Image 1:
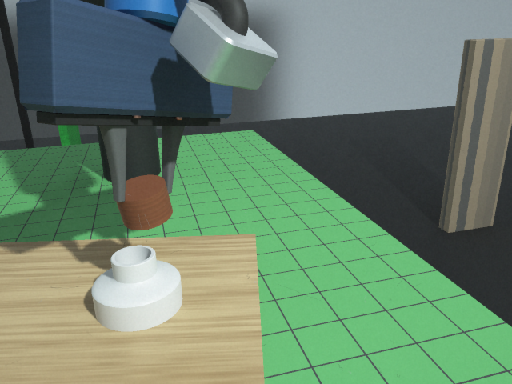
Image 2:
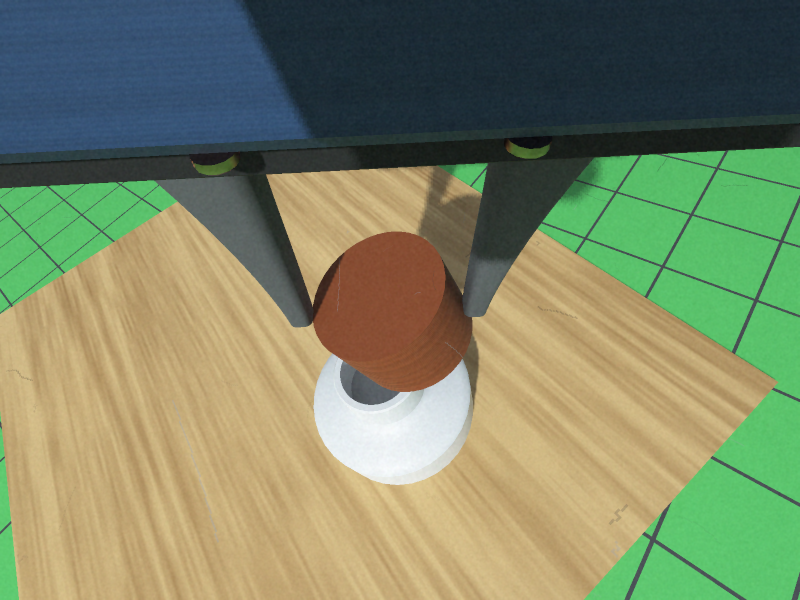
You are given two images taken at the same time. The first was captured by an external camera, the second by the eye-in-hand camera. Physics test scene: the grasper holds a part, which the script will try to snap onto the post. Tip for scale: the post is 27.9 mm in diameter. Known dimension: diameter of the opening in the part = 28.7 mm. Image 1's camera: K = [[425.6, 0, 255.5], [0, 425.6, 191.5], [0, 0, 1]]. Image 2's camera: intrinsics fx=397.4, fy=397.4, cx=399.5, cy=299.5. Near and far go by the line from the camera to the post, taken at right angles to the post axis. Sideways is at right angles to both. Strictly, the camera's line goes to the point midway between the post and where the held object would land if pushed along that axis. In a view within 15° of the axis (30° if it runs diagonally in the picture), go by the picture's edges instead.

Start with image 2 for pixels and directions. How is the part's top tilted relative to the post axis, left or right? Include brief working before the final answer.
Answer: Bottom at (412, 331)
20 mm back along its center line: (378, 295)
If it were straight, that would be at (396, 289)
The difference has a component of 17.9 px left
At about 4.52 px/mm, that's 17.9 / 4.52 = 4.0 mm
Its top leans asin(4.0 / 20) = 12° that way, so its bottom points right
Final answer: left

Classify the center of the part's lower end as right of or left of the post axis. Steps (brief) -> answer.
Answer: Bottom at (412, 331), post at (375, 368)
Gap along the axis ≈ 21.5 mm
Pushed straight on, it lands at (424, 364)
Its miss has a component of 46.3 px right
Scale that way ≈ 3.24 px/mm
Offset = 46.3 / 3.24 = 14.3 mm
Final answer: right
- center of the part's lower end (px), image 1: (148, 216)
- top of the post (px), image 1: (133, 255)
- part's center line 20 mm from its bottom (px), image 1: (140, 189)
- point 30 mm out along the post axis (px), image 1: (127, 211)
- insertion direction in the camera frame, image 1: [0.02, 0.94, 0.35]
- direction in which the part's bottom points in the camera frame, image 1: [0.12, 0.85, 0.51]
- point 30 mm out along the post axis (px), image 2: (344, 322)
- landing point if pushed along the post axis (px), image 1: (152, 245)
